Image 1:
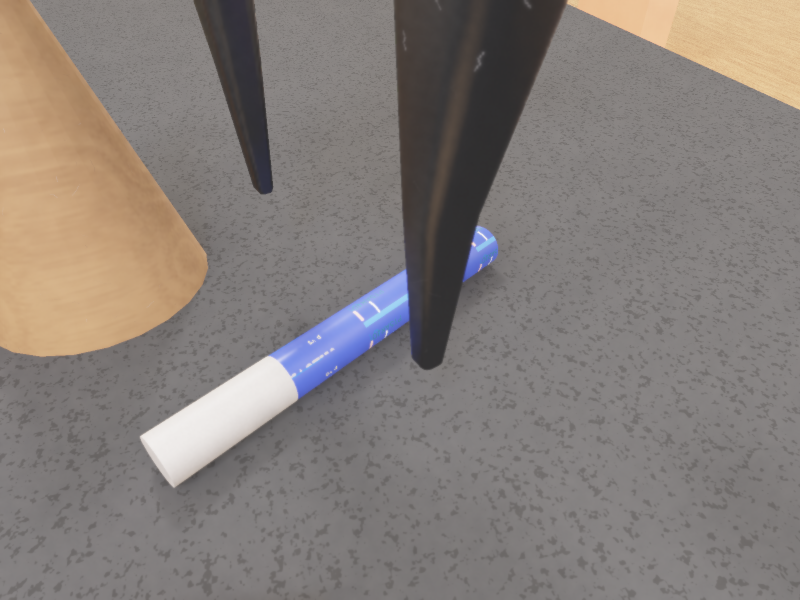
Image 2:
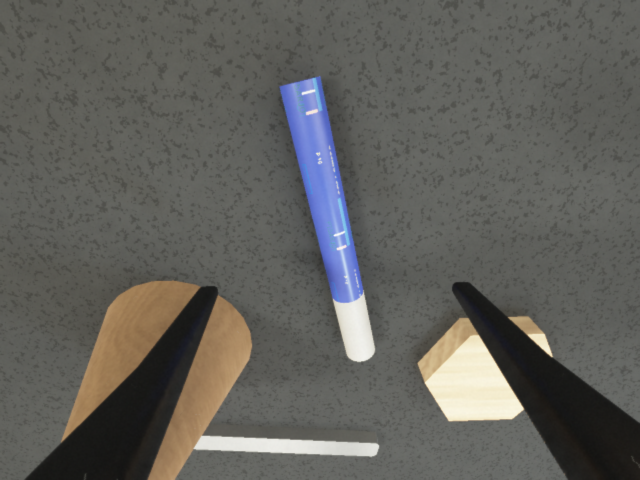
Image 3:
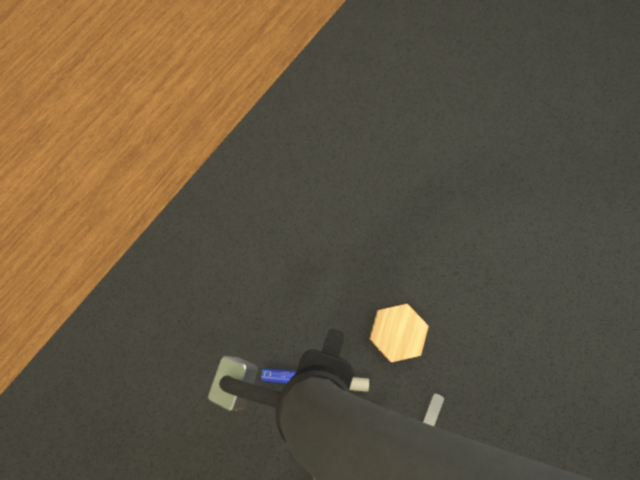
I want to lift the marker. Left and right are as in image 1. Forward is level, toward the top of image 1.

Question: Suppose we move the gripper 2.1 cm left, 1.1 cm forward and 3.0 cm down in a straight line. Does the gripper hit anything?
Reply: No
